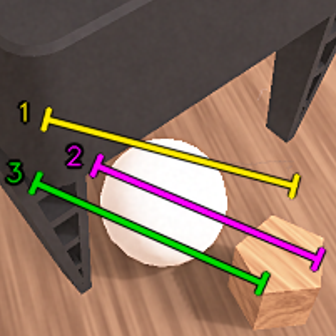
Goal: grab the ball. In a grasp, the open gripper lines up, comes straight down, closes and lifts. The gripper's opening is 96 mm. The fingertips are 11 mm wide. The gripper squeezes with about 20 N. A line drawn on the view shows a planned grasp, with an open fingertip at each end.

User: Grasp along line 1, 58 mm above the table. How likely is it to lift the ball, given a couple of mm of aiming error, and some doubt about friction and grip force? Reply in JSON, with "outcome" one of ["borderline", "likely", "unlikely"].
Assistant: {"outcome": "unlikely"}
